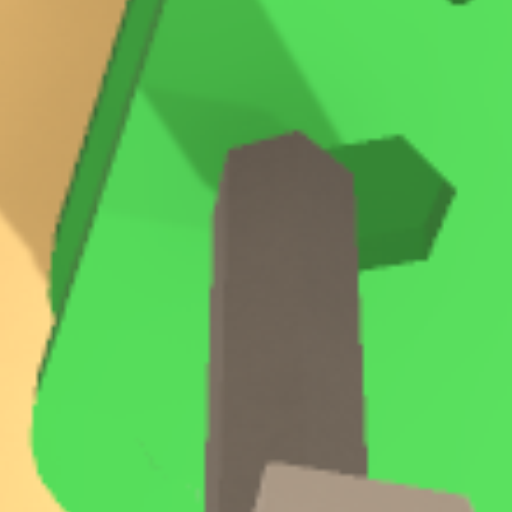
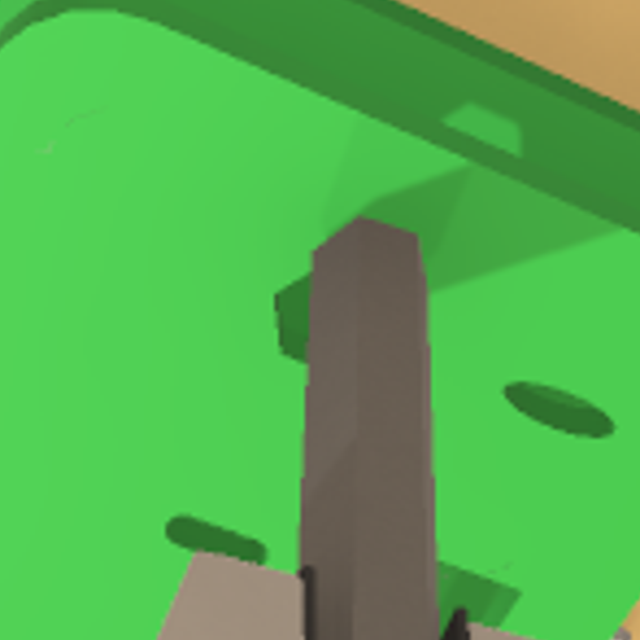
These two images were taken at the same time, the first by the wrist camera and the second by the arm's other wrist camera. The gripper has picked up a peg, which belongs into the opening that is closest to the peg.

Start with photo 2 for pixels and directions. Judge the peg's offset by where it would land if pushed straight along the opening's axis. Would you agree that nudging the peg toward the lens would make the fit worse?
Yes

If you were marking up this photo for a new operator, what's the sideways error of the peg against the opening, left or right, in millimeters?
Right, 3.1 mm

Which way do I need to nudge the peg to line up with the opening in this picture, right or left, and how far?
Left, 3.1 mm

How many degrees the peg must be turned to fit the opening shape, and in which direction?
6° clockwise

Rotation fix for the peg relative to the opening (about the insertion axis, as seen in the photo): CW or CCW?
CW

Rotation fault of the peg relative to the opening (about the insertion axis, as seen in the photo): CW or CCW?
CCW
